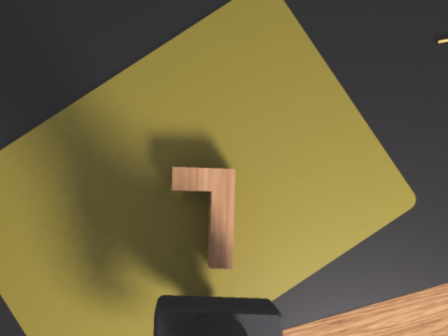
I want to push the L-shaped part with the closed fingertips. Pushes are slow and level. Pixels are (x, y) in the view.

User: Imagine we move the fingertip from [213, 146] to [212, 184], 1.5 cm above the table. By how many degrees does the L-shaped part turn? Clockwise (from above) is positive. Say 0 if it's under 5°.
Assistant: 0
